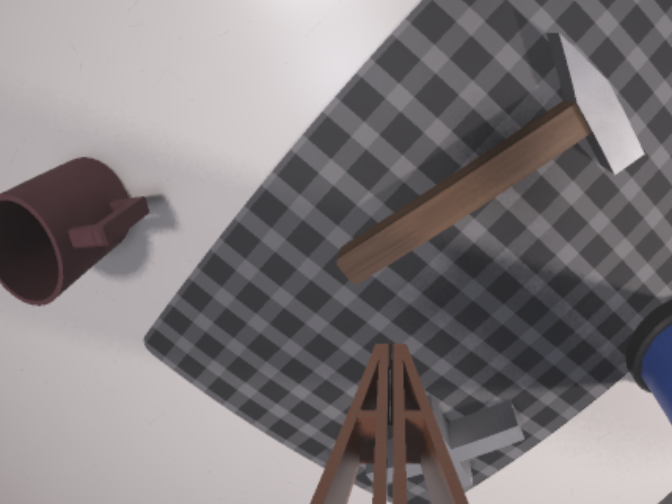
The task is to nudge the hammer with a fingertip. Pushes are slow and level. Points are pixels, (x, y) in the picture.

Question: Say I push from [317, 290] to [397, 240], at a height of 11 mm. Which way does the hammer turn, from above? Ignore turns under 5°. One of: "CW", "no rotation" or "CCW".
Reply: no rotation

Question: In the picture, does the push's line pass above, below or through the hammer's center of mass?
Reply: Through it

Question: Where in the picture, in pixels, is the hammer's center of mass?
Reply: [582, 120]

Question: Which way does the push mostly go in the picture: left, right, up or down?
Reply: right
